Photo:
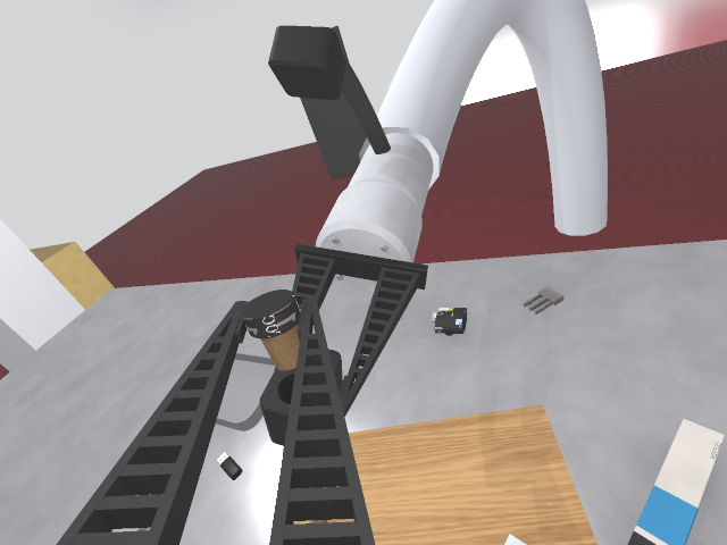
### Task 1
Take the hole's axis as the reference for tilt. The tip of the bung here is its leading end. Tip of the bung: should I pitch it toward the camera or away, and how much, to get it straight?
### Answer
Away, 21°
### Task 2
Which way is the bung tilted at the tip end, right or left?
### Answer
Right
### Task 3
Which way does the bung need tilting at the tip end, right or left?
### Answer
Left
